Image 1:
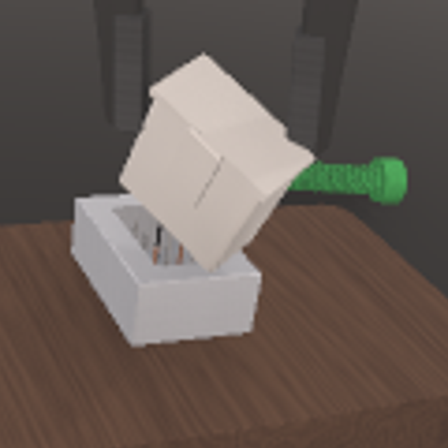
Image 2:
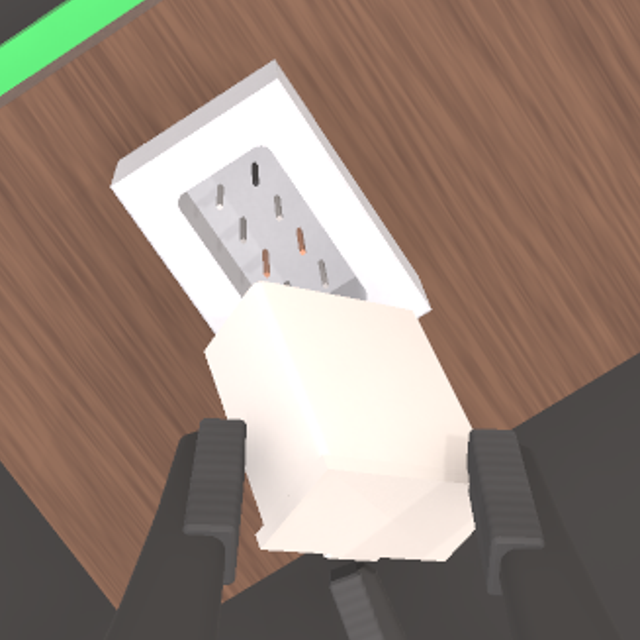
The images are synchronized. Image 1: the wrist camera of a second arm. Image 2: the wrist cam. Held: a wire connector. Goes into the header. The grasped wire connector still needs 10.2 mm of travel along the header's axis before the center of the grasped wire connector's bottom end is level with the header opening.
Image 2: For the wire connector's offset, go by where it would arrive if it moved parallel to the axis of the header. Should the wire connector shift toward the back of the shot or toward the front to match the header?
Toward the front

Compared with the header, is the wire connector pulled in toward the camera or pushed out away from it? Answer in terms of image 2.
Pushed out

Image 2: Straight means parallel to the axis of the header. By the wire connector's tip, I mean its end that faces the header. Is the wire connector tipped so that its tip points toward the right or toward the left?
Its tip points toward the left.

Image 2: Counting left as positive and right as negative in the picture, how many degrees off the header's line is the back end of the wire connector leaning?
-12°

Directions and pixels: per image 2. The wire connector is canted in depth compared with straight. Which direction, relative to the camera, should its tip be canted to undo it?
Away from the camera

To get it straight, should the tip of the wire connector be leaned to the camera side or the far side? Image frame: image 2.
Lean it 30° to the far side.

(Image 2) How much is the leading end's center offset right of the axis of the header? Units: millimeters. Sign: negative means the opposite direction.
3.7

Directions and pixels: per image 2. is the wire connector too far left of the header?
no

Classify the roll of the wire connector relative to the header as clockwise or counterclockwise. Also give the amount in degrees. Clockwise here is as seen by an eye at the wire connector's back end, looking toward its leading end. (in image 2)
counterclockwise, 30°

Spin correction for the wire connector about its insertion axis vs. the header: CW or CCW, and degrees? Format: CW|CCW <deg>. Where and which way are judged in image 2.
CW 30

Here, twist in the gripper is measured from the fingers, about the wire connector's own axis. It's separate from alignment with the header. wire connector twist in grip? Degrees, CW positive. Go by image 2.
+31°

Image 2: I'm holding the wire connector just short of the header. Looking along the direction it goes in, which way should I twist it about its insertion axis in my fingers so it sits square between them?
Counterclockwise
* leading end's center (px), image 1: [186, 209]
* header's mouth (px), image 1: [164, 232]
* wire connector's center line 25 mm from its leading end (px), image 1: [226, 137]
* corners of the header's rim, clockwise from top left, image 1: [110, 207], [171, 203], [223, 261], [156, 266]
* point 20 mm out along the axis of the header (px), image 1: [175, 146]
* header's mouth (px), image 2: [273, 250]
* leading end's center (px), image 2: [311, 331]
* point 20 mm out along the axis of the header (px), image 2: [278, 301]
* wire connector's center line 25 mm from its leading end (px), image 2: [376, 485]
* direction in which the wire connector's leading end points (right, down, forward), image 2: [-0.30, -0.65, 0.70]
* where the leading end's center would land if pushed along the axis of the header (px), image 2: [307, 303]
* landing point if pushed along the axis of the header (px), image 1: [180, 253]
